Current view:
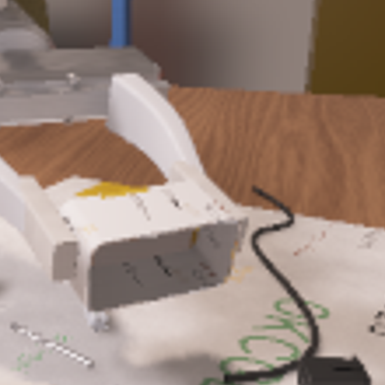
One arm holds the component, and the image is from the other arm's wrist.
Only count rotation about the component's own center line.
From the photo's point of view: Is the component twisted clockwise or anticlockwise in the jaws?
Anticlockwise
